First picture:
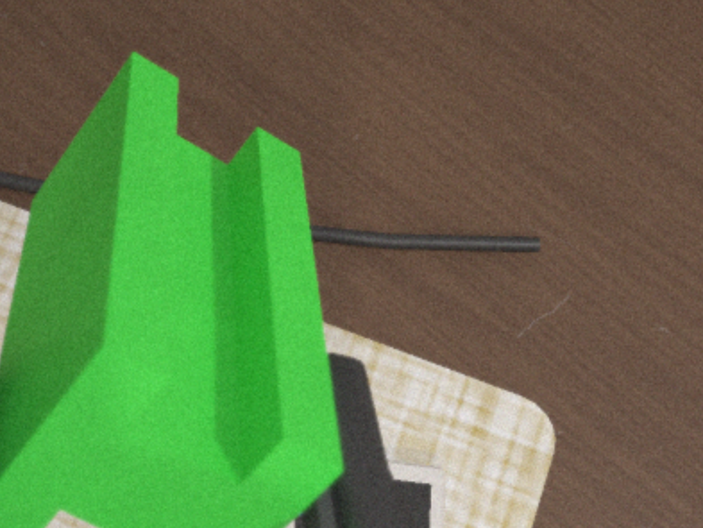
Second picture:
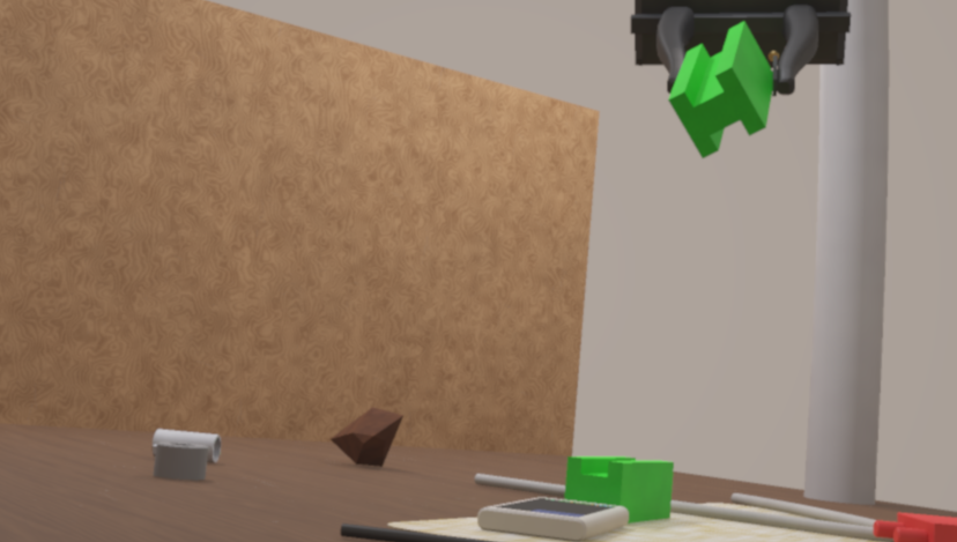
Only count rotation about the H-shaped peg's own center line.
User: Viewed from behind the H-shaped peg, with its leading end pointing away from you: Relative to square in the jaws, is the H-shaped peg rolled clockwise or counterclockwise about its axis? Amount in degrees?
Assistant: 30° clockwise

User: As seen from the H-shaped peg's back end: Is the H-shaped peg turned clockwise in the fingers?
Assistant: Yes

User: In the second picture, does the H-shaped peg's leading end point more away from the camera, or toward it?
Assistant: Toward

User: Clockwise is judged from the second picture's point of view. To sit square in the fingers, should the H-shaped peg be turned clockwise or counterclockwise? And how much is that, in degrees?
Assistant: 30° clockwise
